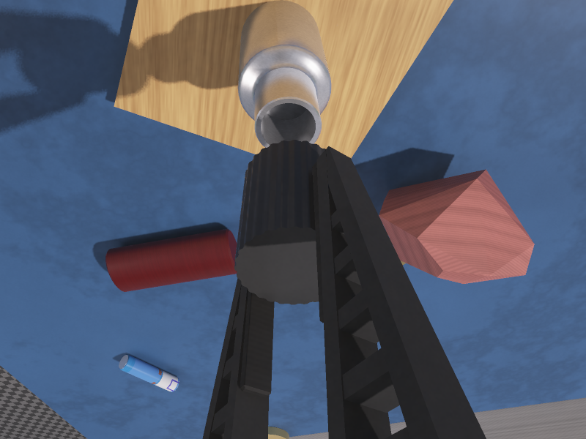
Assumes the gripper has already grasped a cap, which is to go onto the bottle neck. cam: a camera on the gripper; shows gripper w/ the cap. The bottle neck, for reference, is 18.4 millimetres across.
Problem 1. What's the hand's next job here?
Swing the cap's tail end 3 degrees right, pivoting on its leading end. Then guide it straight on.
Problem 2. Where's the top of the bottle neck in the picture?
(288, 127)
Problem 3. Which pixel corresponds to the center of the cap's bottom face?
(293, 180)
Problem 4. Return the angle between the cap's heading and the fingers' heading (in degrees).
0
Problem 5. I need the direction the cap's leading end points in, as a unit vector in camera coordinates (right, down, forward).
[0.00, -0.69, 0.73]
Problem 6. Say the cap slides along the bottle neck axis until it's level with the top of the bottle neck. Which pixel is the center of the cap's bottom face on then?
(289, 127)
